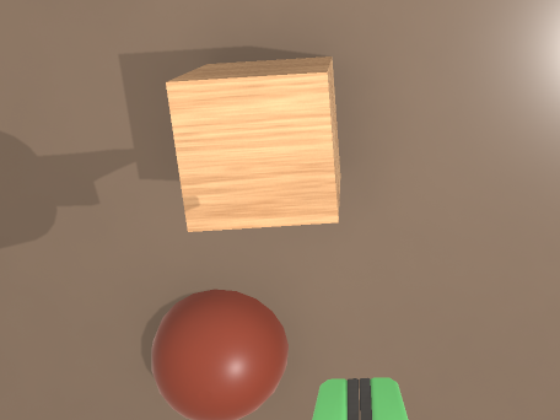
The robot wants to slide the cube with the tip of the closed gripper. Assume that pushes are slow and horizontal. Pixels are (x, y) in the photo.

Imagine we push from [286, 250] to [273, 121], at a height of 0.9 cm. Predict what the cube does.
It slides along with almost no turn.
